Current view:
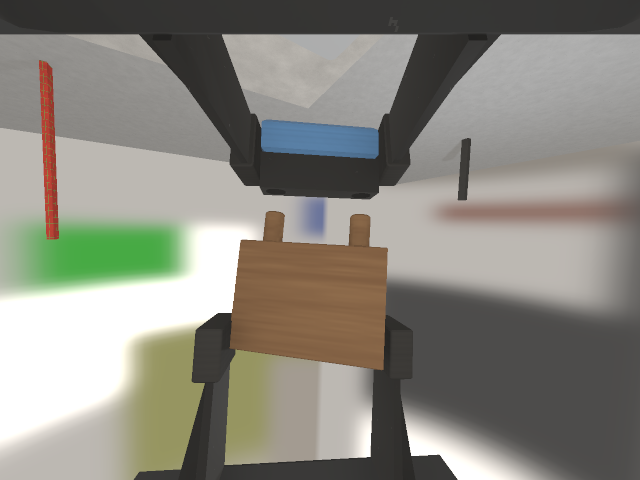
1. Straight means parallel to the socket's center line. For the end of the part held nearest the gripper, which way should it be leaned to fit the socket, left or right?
right

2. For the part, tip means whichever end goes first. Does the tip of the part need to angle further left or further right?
Further left

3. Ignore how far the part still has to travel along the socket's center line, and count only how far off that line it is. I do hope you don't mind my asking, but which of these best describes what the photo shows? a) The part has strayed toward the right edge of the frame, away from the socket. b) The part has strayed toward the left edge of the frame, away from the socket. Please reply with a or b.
b

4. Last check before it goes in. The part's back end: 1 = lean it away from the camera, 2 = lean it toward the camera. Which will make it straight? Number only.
1
